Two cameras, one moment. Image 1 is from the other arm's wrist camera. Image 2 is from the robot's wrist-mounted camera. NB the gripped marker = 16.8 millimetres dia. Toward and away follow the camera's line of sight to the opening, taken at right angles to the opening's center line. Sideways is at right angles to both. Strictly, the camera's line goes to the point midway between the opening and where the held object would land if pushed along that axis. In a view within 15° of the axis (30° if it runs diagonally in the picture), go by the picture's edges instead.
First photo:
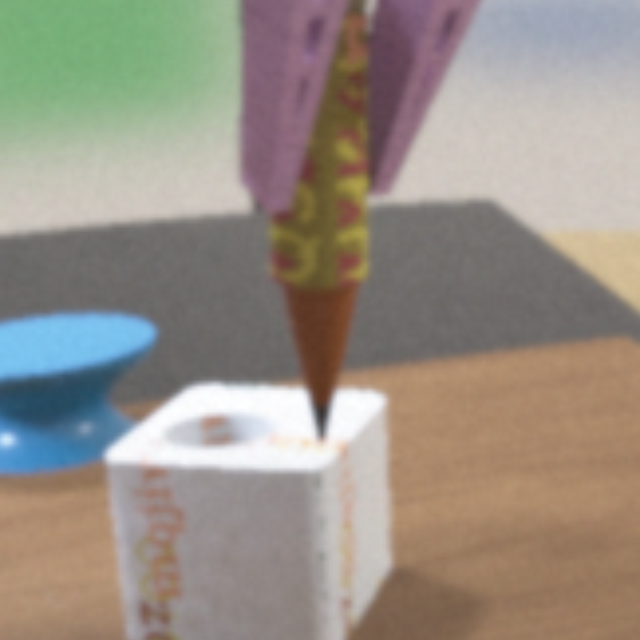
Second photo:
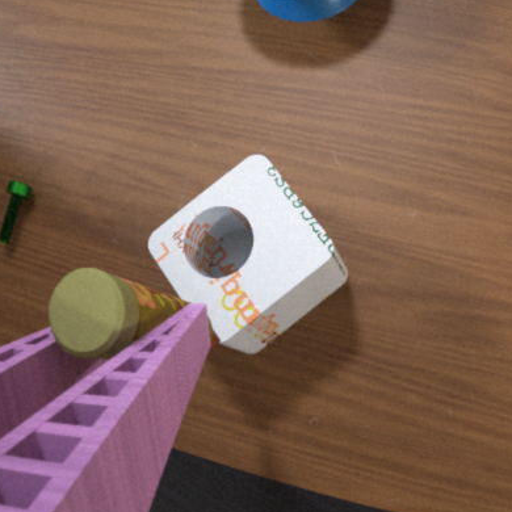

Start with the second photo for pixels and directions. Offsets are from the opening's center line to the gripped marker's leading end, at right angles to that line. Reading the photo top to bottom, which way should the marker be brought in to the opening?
Toward the top
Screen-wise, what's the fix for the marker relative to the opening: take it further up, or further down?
Take it further up on the screen.
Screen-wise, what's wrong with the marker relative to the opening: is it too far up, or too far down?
It's too far down on the screen.
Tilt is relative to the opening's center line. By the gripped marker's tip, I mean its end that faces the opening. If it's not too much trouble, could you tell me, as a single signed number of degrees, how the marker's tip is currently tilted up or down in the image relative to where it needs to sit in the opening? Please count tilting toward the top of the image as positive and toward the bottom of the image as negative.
+3°
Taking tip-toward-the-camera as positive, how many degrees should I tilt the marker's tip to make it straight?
2 degrees
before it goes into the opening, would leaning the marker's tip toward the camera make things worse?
no
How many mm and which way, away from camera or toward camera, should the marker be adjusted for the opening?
19 mm away from the camera.
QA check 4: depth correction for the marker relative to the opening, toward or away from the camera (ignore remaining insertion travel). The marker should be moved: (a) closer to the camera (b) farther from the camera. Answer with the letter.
b
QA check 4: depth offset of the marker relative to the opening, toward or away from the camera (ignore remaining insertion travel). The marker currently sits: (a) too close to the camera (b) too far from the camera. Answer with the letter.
a
